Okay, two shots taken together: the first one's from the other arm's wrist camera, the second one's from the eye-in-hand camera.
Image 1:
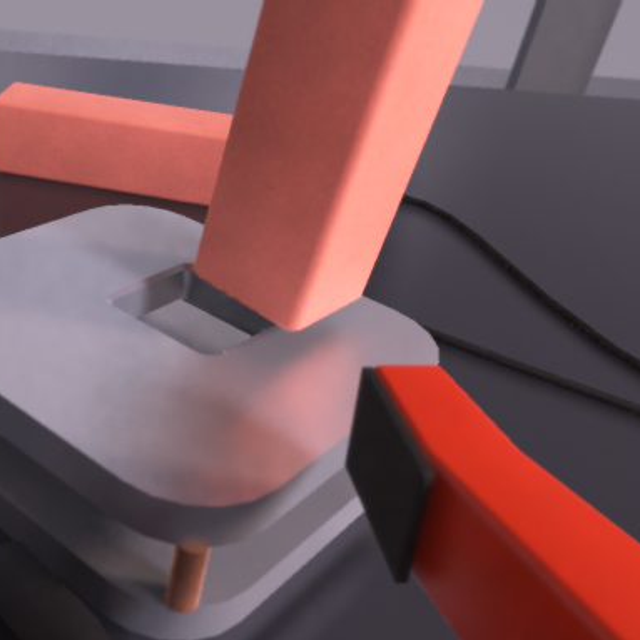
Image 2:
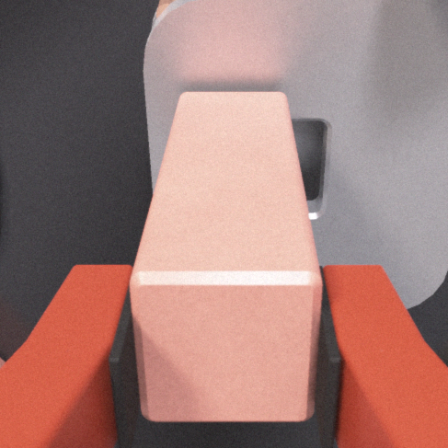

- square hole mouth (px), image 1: [199, 305]
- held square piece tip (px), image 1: [275, 287]
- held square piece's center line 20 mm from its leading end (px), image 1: [309, 187]
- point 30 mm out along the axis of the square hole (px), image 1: [226, 147]
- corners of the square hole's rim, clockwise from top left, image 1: [106, 298], [190, 263], [290, 311], [209, 355]
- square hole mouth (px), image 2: [274, 171]
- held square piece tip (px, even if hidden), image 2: [233, 142]
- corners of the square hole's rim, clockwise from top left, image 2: [222, 123], [328, 122], [321, 215], [224, 216]
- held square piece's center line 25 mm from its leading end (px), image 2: [232, 183]
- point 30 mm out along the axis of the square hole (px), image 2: [282, 234]
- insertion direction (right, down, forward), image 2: [-0.02, -0.58, 0.81]
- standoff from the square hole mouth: 4.7 mm
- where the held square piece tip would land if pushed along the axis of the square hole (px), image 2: [233, 134]
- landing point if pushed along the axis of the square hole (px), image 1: [270, 309]
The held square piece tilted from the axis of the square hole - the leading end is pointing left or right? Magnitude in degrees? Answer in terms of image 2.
1° right
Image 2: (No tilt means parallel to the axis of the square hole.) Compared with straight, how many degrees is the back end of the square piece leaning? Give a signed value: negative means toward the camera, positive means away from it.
-5°
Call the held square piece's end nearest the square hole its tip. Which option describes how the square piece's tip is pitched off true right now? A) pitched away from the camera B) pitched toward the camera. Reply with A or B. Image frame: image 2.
A
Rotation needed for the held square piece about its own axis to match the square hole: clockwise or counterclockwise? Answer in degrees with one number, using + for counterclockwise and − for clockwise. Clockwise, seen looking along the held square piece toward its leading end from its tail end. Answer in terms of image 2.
0
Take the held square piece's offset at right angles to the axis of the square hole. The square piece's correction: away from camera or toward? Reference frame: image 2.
Away from the camera.
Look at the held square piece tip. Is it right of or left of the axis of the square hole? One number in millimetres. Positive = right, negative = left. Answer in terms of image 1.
13.3
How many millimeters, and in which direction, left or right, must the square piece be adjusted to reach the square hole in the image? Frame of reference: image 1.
13.3 mm, left
